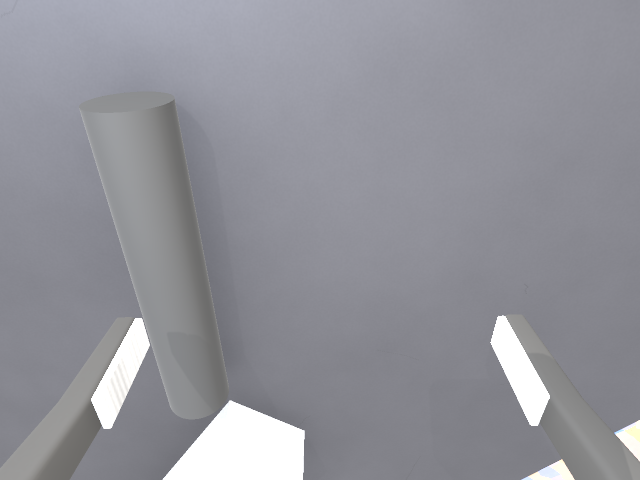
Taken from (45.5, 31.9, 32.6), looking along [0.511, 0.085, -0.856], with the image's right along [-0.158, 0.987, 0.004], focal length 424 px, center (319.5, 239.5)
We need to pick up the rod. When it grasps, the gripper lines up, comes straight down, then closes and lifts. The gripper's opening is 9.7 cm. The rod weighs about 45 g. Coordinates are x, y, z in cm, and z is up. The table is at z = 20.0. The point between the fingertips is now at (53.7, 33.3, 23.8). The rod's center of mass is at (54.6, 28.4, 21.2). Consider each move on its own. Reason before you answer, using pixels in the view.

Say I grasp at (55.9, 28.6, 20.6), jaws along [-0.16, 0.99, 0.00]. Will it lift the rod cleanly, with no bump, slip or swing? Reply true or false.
Open fingertips: (47, 299) and (316, 297)
Their height above the table: 0.6 cm
Way in: clear.
The fingers overlap it by 1.8 cm from their tips.
Width at the pads: 2.3 cm
Once gripped, the pads press on it head-on.
Weight: about 45 g
Center of mass: (171, 278), 1.3 cm horizontally from the middle of where it's gripped
The pads can hold that.
Answer: true

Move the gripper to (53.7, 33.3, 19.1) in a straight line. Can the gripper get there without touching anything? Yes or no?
Path of the gripper's tip: (320, 329) to (319, 243)
Height above the table: 3.8 cm to -0.9 cm
After 1.5 cm, a finger hits the rod at (156, 285).
Answer: No

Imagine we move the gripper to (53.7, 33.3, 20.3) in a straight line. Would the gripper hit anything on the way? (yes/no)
Path of the gripper's tip: (320, 329) to (319, 260)
Height above the table: 3.8 cm to 0.3 cm
After 1.4 cm, a finger hits the rod at (156, 286).
Answer: yes
